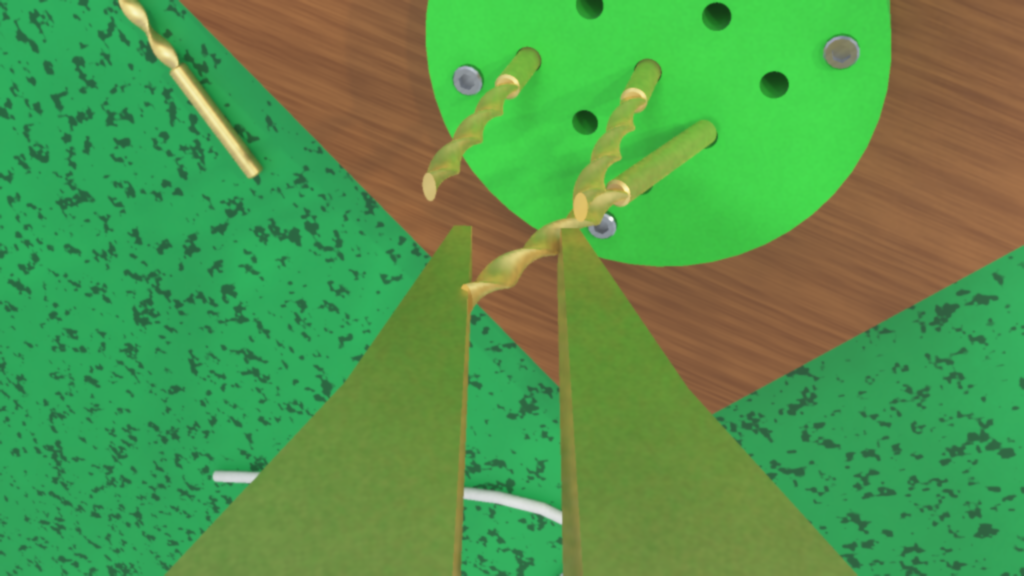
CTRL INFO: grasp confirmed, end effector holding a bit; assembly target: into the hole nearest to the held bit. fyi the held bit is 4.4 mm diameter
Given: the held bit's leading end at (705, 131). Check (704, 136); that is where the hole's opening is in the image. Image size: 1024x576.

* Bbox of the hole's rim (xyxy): [690, 123, 717, 148]
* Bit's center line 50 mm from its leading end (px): (547, 242)
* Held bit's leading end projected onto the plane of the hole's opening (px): (708, 122)
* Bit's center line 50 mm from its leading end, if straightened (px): (657, 279)
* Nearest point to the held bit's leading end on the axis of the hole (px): (701, 144)
